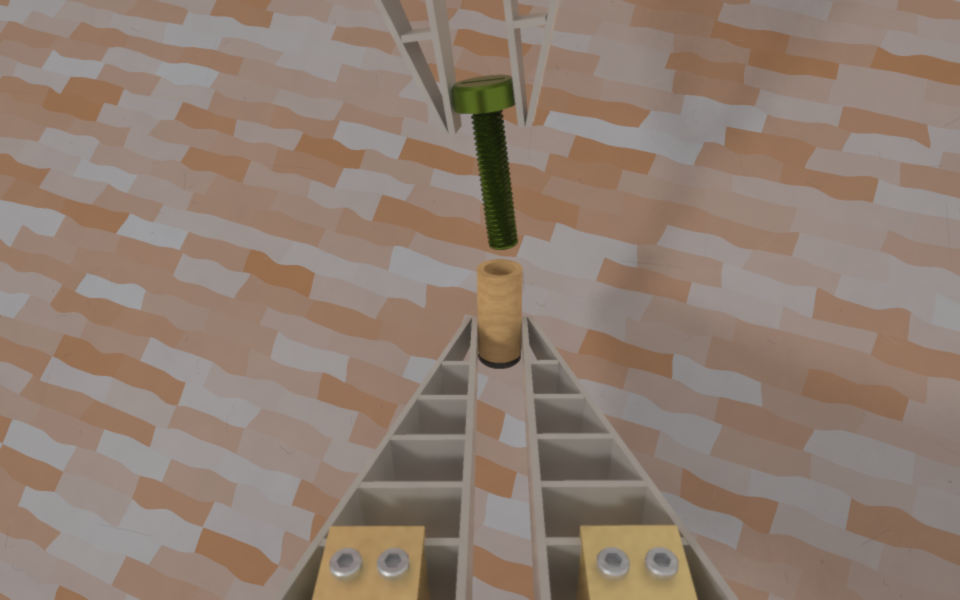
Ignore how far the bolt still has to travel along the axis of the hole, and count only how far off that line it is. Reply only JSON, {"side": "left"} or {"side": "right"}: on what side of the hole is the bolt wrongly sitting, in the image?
{"side": "right"}

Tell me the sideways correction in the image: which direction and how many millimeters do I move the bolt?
Left, 1.0 mm

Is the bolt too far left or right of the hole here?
right

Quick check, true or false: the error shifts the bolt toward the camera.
True

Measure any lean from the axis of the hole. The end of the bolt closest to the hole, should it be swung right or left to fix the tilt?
It should be swung left.

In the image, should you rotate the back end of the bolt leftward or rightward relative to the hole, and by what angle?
Rightward, 7°
